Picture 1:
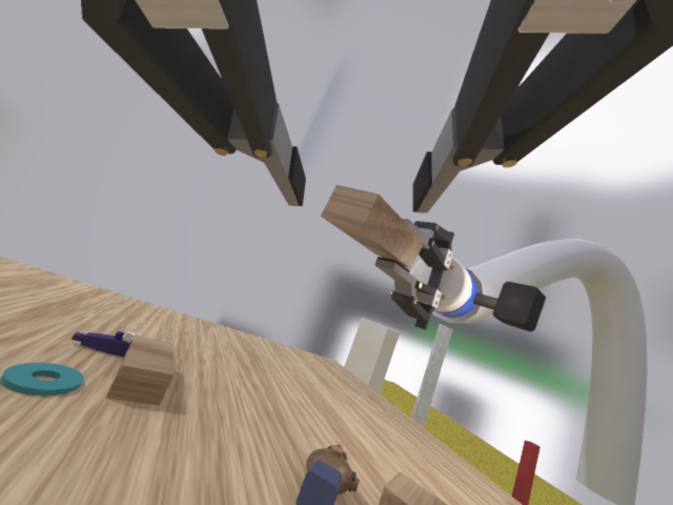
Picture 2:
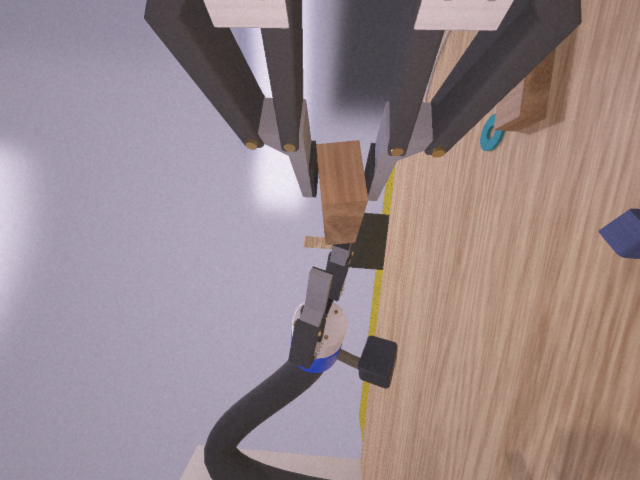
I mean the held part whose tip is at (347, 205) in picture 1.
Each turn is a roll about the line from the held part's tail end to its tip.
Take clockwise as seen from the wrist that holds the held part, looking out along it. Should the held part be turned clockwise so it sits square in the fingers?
Yes
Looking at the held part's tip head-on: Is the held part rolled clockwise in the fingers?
Yes
